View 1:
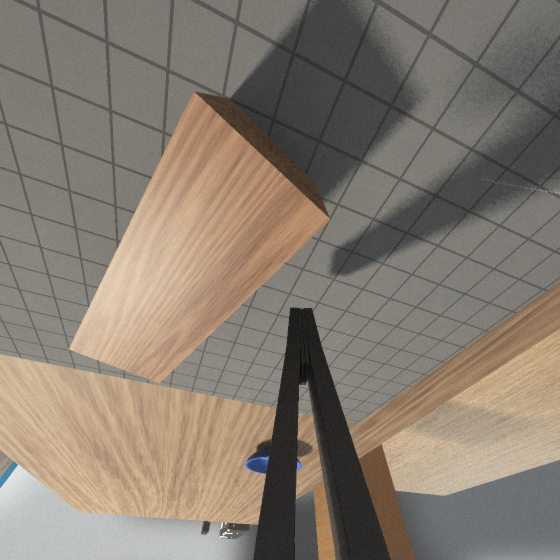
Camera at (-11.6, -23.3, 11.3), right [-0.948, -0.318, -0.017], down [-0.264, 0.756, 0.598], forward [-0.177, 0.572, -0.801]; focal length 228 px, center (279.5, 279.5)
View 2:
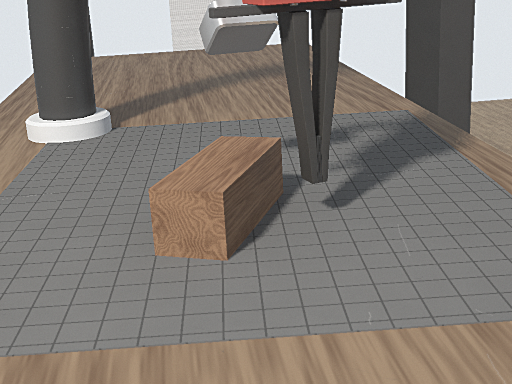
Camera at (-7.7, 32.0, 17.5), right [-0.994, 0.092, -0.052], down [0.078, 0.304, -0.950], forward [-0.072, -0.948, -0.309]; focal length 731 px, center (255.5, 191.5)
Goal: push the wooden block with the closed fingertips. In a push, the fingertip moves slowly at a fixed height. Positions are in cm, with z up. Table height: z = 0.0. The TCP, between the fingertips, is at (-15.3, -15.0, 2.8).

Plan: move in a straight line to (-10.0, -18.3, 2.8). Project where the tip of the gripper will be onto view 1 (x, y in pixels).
(209, 237)

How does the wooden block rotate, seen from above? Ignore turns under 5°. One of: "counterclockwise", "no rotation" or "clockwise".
counterclockwise

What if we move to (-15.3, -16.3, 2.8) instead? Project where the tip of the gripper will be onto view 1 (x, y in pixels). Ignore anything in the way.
(309, 303)

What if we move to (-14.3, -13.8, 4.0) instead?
(273, 348)

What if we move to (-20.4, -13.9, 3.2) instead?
(373, 357)
